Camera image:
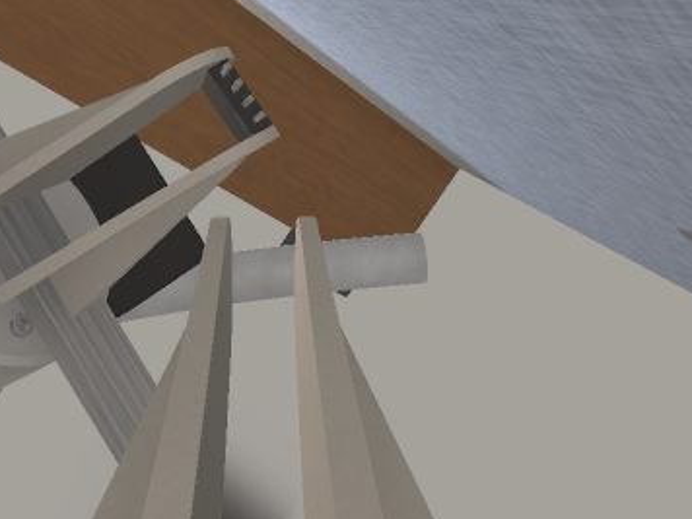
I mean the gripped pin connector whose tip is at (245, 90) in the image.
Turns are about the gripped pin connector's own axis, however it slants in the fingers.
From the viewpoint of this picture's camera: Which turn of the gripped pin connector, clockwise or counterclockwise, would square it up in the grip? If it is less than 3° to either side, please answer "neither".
clockwise
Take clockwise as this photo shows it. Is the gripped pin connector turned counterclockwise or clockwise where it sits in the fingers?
counterclockwise
